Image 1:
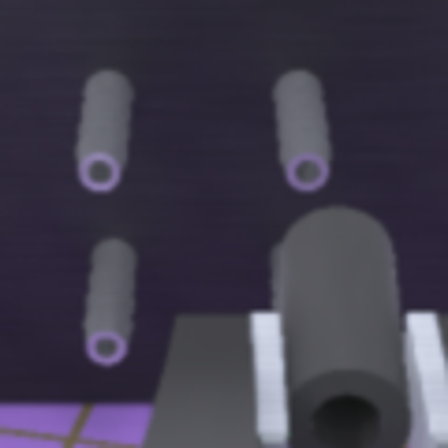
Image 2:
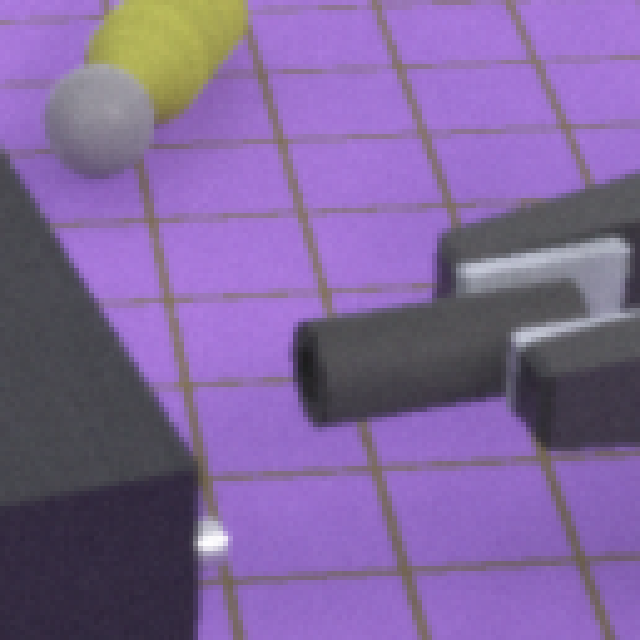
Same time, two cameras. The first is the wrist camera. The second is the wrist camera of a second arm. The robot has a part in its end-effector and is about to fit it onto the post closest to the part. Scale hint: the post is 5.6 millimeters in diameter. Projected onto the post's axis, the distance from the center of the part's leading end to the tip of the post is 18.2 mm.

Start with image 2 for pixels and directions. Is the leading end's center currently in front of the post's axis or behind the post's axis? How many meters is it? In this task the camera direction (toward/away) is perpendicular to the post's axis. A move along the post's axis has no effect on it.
0.0016 m behind
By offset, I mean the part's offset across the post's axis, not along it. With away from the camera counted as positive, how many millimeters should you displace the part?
-1.6 mm
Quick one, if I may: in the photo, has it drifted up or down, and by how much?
Up, 1.0 mm
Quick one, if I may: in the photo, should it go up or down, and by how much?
Down, 1.0 mm
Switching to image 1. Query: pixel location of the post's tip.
[307, 172]
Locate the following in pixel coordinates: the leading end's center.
[336, 256]
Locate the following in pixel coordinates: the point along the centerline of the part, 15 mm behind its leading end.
[340, 336]
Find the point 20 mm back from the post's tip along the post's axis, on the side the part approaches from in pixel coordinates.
[318, 264]
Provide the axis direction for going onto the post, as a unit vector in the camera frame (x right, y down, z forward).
[0.00, -0.57, 0.82]
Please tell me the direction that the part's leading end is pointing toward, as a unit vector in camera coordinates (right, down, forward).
[0.04, -0.56, 0.82]
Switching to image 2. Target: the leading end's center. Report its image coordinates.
[307, 375]
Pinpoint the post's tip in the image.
[142, 416]
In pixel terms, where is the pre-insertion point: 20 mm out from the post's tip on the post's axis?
[331, 380]
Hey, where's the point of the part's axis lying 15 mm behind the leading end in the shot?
[446, 352]
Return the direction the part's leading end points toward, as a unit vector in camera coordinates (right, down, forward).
[-0.95, 0.18, -0.24]
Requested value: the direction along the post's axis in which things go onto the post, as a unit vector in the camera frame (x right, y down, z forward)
[-0.94, 0.20, -0.27]
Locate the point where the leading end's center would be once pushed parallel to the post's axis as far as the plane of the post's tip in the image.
[136, 406]
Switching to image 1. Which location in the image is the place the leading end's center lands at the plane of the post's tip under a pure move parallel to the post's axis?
[324, 172]
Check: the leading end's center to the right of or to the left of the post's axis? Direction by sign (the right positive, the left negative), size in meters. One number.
0.0018
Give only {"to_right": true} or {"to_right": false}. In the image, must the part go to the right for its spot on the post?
{"to_right": false}
